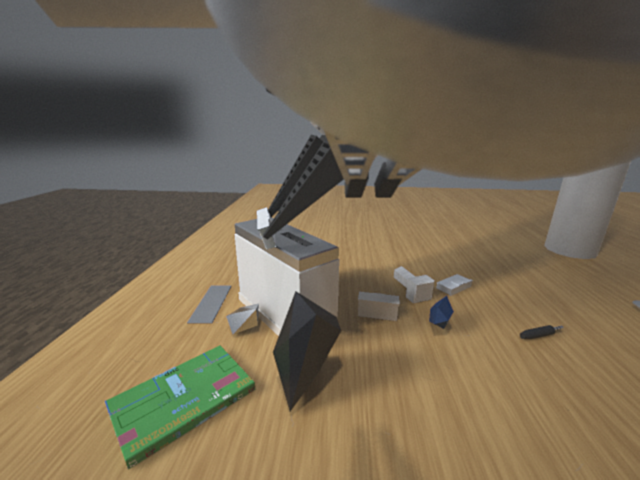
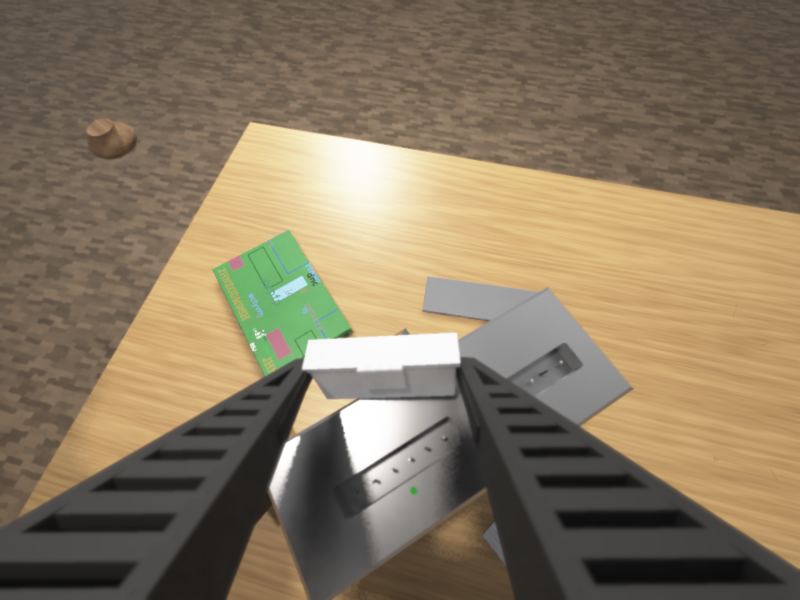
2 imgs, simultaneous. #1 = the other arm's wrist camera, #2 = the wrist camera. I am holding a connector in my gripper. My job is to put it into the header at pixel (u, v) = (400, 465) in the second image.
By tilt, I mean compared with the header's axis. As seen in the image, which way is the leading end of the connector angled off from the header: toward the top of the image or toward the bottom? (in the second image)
bottom

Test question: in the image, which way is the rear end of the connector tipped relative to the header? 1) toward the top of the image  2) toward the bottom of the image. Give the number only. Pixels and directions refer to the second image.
1

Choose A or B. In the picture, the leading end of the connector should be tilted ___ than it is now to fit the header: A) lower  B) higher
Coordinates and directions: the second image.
B

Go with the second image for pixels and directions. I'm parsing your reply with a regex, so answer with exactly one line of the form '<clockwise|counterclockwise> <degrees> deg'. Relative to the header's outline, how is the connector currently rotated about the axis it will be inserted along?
clockwise 30 deg

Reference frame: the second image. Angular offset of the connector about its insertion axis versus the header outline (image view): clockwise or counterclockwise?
clockwise

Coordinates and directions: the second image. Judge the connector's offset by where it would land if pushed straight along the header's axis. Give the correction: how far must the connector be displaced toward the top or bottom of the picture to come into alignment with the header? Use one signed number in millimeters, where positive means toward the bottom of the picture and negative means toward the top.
+22.4 mm

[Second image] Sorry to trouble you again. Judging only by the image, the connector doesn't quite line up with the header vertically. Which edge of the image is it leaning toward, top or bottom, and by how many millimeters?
Top, 22.4 mm

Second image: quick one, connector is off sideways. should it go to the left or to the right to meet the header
to the right

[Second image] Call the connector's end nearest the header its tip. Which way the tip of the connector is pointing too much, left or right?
It points too much to the right.
